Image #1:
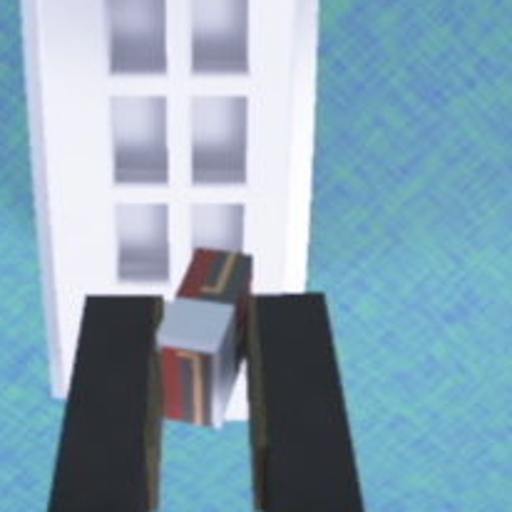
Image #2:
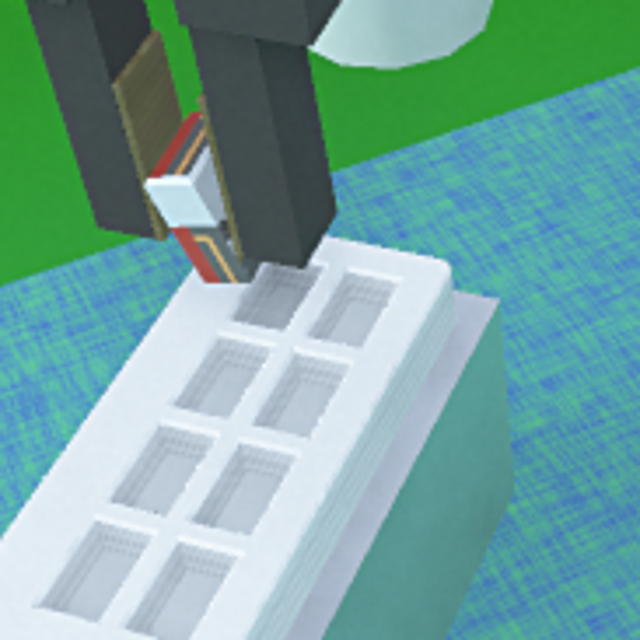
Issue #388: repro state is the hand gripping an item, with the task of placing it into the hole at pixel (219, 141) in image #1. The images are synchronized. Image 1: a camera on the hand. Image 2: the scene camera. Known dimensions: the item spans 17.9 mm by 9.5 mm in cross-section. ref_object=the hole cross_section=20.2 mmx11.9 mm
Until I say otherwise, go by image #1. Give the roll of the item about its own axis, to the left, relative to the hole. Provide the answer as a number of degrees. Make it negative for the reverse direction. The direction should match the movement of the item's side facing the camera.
+1

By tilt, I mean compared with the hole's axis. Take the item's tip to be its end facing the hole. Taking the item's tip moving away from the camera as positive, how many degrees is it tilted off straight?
-5°

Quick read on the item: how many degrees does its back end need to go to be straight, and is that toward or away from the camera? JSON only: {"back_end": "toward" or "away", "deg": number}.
{"back_end": "toward", "deg": 5}

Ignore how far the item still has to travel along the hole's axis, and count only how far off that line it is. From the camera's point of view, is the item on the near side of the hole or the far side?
The far side.

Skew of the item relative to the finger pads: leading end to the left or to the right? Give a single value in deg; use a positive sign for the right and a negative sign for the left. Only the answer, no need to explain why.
+15
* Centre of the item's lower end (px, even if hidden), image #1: [226, 289]
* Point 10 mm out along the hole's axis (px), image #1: [220, 161]
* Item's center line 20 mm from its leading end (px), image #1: [195, 367]
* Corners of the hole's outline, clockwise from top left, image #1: [191, 96], [249, 96], [247, 184], [191, 184]
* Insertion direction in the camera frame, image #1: [0.03, -0.32, 0.95]
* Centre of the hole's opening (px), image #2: [301, 391]
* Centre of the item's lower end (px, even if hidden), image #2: [250, 249]
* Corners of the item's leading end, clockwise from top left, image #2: [250, 218], [287, 217], [251, 282], [213, 282]
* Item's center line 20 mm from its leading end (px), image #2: [200, 164]
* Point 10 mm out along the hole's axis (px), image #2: [294, 354]
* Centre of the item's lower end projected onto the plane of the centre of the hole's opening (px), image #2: [284, 422]
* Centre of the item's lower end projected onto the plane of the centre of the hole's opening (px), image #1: [221, 178]
